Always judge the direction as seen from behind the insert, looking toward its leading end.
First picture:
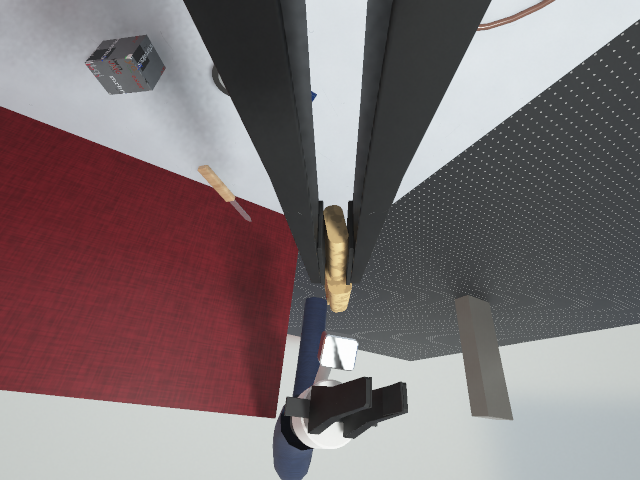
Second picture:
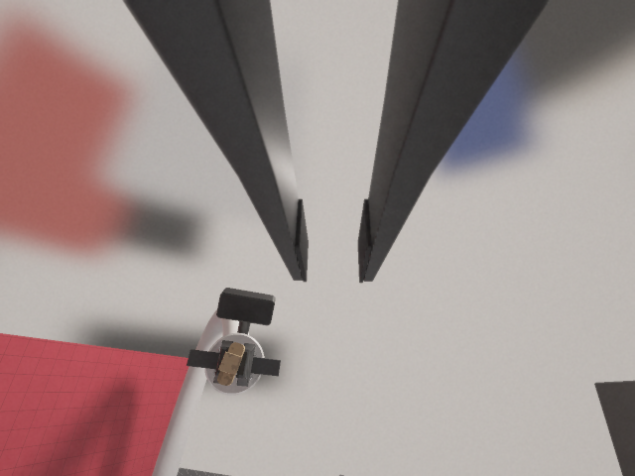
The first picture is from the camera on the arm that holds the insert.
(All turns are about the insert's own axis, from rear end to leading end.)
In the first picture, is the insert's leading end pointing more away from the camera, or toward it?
away
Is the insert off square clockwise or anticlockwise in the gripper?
anticlockwise
